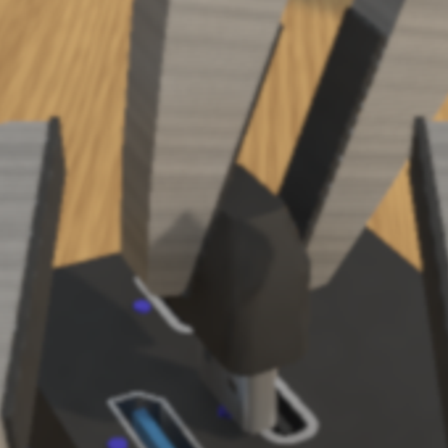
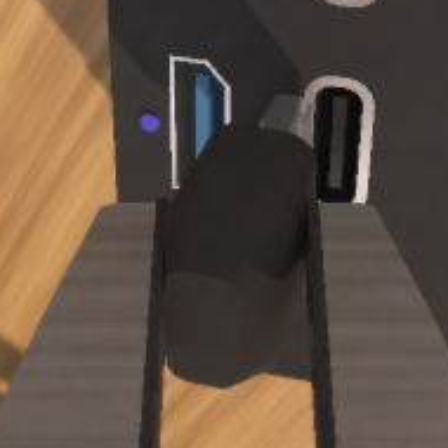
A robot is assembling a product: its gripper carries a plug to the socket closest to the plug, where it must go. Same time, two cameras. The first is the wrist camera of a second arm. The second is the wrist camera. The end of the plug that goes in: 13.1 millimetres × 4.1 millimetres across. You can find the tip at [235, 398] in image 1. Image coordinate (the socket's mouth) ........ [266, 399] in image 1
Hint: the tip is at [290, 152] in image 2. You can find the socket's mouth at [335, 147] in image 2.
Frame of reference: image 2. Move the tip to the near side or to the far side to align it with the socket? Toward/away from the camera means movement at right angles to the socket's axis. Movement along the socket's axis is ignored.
Near side

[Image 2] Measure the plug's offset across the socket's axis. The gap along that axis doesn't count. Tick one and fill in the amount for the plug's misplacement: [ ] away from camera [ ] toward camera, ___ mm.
Away from camera, 1.2 mm

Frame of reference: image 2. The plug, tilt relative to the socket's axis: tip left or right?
Right

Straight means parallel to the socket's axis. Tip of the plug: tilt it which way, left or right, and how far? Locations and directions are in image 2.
2.6° to the left
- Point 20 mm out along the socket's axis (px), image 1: [275, 253]
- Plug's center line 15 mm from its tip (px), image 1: [235, 289]
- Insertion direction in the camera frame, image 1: [-0.04, 0.89, 0.45]
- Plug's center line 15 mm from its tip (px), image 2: [246, 241]
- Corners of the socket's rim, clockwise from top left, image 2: [315, 83], [364, 90], [355, 208], [309, 201]
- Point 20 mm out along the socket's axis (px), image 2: [292, 271]
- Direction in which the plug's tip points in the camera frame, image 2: [0.29, -0.56, 0.78]
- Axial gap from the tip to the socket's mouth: 1.8 mm
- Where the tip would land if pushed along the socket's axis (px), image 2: [294, 142]
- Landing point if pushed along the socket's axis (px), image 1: [235, 410]
